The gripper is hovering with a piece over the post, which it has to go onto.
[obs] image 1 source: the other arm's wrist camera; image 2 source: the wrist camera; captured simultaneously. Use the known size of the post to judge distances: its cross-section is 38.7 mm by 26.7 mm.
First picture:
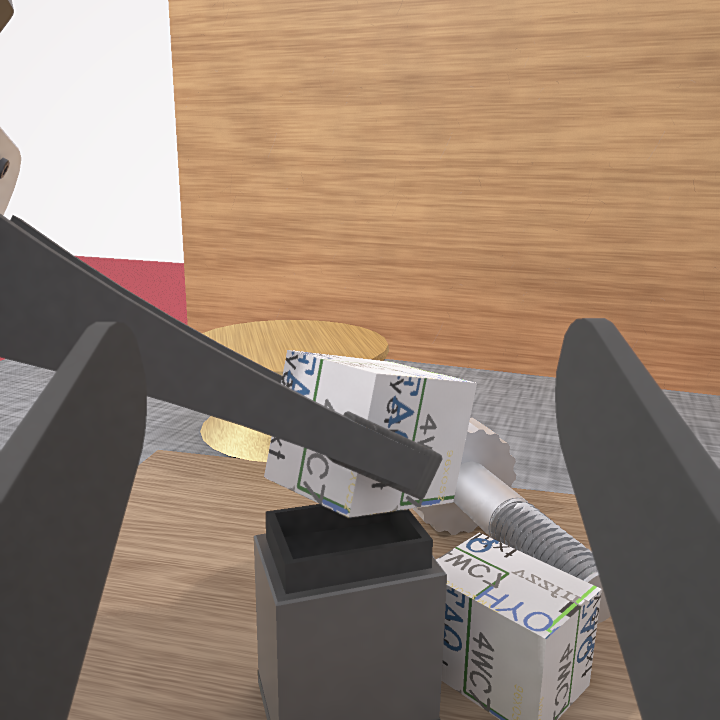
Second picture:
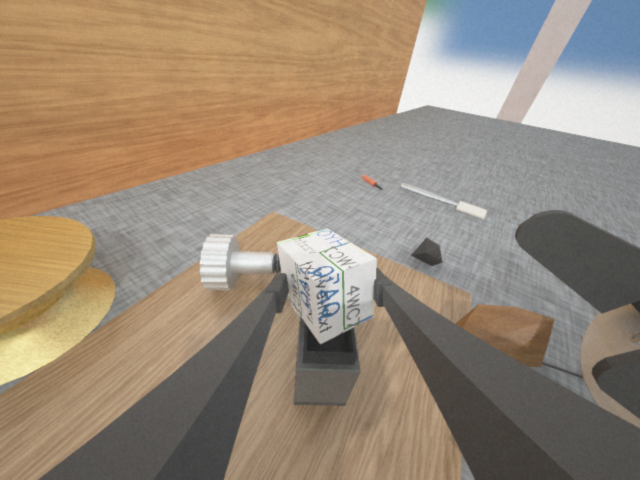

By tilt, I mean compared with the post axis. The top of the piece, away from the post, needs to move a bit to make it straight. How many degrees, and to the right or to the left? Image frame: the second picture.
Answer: 11.1° to the right

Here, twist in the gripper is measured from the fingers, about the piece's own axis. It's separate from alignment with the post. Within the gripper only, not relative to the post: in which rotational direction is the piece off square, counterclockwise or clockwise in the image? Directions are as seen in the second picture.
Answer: Counterclockwise

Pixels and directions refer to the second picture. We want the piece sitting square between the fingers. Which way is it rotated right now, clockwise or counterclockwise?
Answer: Right now it's rotated counterclockwise, by 28.0°.

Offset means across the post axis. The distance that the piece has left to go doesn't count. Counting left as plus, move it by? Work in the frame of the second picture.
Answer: -3 mm

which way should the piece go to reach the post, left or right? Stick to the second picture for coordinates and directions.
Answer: right

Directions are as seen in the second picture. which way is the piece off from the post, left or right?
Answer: left

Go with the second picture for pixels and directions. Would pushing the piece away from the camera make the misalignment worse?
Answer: Yes

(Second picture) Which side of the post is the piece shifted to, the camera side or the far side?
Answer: The far side, 4 mm.

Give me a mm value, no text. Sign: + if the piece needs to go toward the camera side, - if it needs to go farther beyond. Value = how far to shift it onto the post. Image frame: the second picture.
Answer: 4

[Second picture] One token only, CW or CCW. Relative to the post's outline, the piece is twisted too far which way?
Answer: CCW

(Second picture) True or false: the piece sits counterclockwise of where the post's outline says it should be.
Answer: True.

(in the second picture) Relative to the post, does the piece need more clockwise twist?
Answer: Yes.

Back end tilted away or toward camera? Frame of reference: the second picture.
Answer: away

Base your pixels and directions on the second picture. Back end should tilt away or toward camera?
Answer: toward
